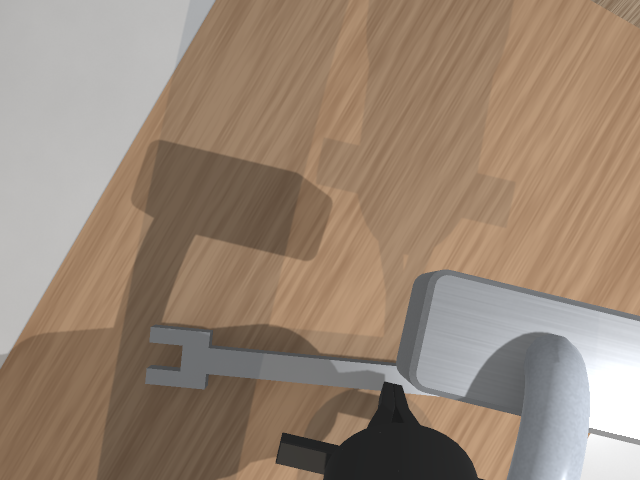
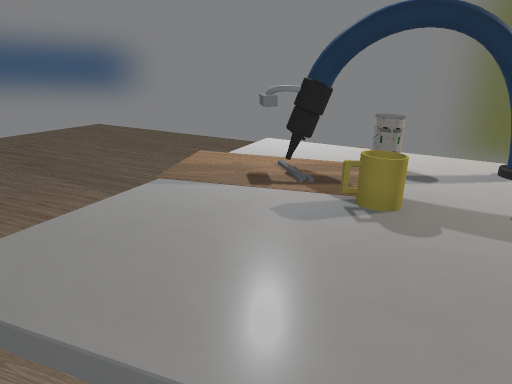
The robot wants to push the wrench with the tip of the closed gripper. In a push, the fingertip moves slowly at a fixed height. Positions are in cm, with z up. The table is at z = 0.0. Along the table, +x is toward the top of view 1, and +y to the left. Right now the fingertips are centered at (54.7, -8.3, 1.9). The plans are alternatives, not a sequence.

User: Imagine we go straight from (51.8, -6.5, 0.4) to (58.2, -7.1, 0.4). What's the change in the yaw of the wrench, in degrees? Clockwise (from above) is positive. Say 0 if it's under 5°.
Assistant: -27

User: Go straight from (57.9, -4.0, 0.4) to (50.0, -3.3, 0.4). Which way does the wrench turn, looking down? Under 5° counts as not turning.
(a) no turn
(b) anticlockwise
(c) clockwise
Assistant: c

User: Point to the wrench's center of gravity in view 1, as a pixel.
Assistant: (288, 367)

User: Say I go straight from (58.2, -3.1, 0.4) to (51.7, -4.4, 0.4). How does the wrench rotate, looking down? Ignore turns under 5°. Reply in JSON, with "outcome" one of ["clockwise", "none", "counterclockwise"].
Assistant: {"outcome": "clockwise"}

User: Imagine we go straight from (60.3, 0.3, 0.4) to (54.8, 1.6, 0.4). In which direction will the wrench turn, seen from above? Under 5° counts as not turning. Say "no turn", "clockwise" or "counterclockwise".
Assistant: counterclockwise

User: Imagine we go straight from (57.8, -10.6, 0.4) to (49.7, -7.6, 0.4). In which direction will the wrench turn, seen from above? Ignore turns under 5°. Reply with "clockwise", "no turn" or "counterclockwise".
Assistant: clockwise
